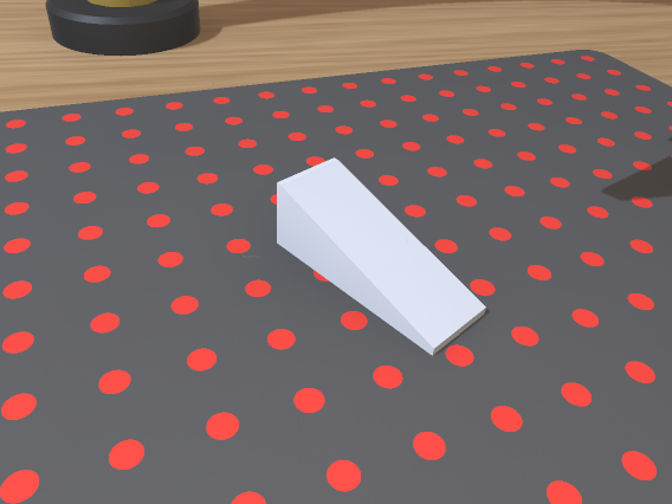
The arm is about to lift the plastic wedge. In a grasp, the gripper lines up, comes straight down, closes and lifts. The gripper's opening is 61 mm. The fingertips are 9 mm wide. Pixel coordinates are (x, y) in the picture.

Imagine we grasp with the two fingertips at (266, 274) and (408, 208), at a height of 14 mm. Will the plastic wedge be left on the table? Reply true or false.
false
